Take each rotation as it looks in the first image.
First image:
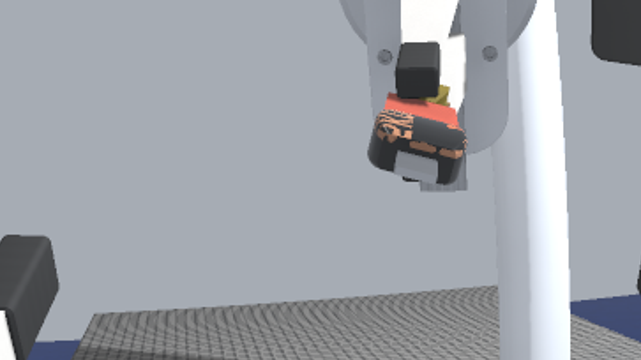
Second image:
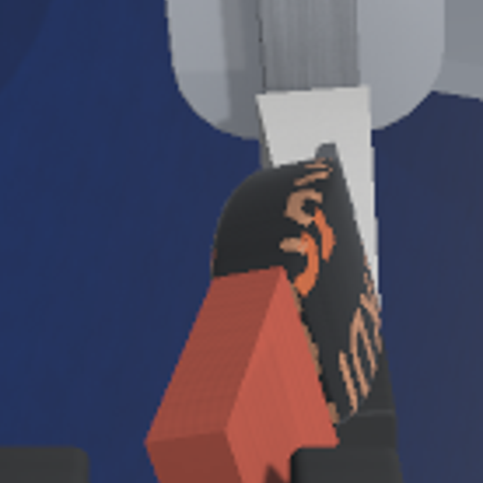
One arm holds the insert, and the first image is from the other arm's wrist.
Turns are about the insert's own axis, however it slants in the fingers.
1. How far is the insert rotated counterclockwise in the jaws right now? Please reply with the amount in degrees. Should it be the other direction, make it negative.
-17
